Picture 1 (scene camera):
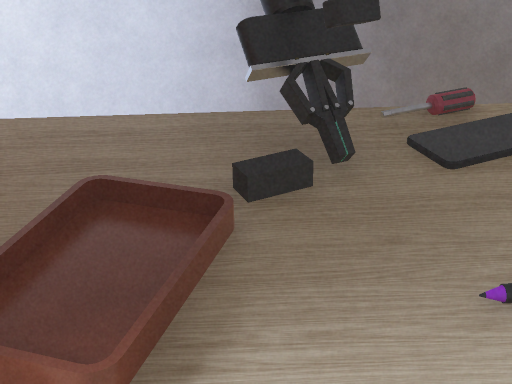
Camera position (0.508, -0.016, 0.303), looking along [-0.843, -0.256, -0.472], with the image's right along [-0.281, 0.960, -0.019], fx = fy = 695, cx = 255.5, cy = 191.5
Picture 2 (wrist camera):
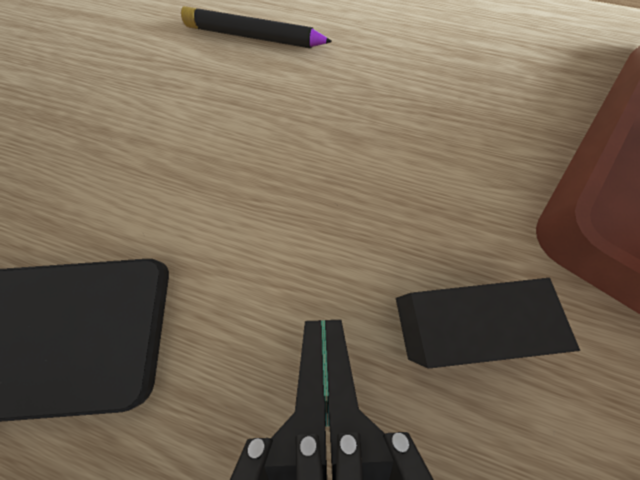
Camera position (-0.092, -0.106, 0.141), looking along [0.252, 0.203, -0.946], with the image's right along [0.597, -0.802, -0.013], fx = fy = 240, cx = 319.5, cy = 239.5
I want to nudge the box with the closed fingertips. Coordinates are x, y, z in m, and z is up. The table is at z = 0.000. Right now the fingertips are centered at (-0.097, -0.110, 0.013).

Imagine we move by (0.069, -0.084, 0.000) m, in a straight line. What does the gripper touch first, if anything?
The box

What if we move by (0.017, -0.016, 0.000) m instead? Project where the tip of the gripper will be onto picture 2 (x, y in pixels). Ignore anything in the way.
(369, 326)

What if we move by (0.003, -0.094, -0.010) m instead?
(491, 459)
